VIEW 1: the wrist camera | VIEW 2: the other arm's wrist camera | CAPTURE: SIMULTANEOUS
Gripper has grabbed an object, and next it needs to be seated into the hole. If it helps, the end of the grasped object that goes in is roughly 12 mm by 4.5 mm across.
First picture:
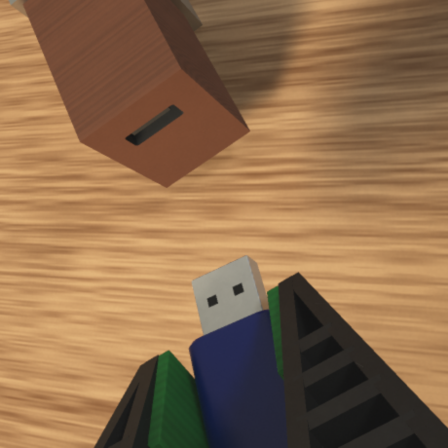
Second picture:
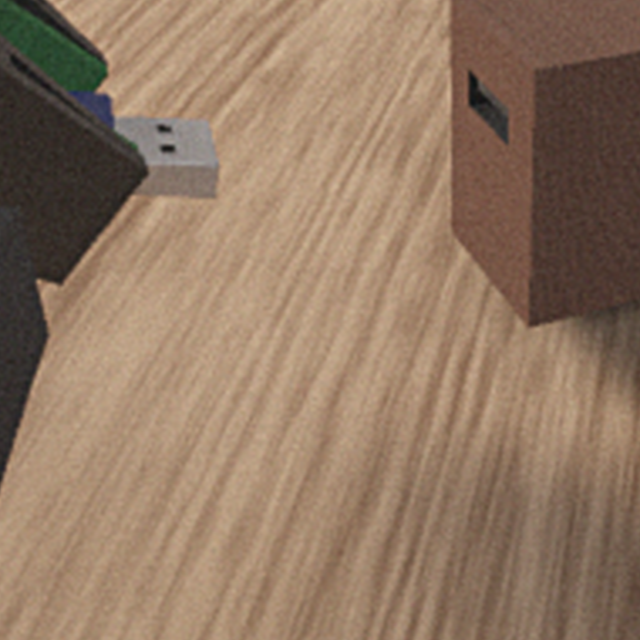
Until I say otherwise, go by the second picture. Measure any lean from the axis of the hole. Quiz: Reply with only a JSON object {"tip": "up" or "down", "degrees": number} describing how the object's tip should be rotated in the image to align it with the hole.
{"tip": "up", "degrees": 14}

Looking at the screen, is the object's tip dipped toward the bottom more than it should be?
Yes

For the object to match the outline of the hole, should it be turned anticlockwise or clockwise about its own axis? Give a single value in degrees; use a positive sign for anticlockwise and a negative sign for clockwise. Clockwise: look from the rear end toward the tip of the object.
0

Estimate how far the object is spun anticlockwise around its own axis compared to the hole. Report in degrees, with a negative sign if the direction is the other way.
0

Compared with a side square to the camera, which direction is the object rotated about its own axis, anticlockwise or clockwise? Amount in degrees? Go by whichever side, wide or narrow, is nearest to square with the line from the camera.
clockwise, 27°
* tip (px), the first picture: [223, 271]
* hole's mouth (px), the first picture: [154, 125]
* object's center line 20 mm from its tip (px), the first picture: [251, 375]
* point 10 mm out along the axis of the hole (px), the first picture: [172, 163]
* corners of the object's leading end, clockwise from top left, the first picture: [190, 280], [246, 253], [257, 262], [202, 287]
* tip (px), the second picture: [212, 158]
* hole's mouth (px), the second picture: [487, 106]
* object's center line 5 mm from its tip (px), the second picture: [170, 156]
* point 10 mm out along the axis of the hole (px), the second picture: [412, 120]
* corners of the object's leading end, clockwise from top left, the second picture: [209, 119], [220, 164], [216, 200], [205, 152]
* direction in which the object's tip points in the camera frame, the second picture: [0.93, 0.04, 0.37]
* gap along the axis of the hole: 35.1 mm
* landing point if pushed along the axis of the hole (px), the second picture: [486, 105]
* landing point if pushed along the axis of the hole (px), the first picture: [153, 126]

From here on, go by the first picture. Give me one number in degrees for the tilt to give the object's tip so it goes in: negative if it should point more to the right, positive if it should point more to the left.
+10°

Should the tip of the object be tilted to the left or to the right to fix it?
The tip should be tilted to the left.
